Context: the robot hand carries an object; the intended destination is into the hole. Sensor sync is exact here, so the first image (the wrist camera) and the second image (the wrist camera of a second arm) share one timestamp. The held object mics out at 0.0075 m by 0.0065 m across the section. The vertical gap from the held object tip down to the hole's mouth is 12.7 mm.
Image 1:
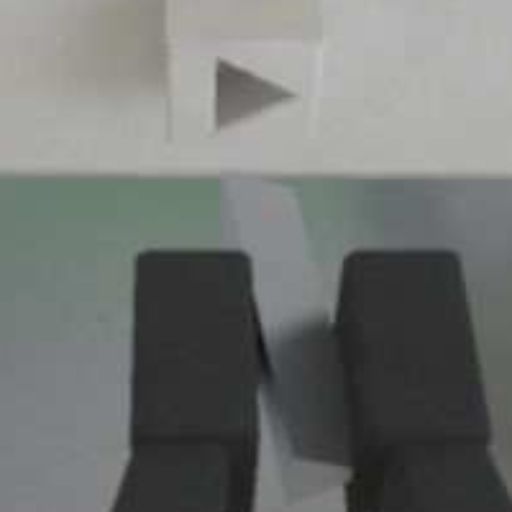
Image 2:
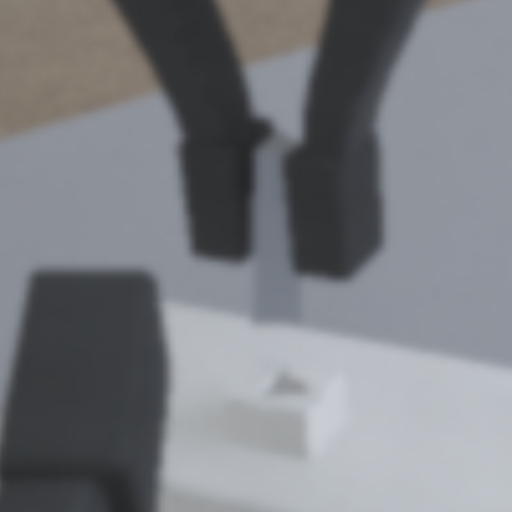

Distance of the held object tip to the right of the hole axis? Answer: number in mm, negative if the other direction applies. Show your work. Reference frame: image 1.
Leading end at (246, 193), hole at (241, 97)
Gap along the axis ≈ 12.7 mm
Pushed straight in, it lands at (241, 100)
Its miss has a component of 0.1 px left
Scale that way ≈ 10.37 px/mm
Offset = 0.1 / 10.37 = 0.0 mm
=> 0.0
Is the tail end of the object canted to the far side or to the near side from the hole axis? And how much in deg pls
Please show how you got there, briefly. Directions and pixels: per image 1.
If it were straight, the object would be seen about 45° from end-on
It's seen about 49° from end-on
Its tail end leans 49 - 45 = 4° to the far side, so its leading end points to the near side
=> 4° to the far side
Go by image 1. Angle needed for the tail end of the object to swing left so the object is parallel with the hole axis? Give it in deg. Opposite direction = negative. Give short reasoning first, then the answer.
Leading end at (246, 193)
20 mm back along its center line: (291, 374)
If it were straight, that would be at (254, 370)
The difference has a component of 37.1 px right
At about 12.34 px/mm, that's 37.1 / 12.34 = 3.0 mm
Its tail end leans asin(3.0 / 20) = 9° that way, so its leading end points left
=> 9
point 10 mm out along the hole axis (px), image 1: (245, 170)
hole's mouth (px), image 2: (284, 384)
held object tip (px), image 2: (276, 316)
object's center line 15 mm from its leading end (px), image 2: (278, 233)
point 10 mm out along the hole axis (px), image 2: (278, 330)
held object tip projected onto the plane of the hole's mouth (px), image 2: (283, 385)
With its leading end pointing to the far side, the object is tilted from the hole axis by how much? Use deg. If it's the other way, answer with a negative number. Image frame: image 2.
7
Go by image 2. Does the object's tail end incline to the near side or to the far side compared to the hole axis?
near side
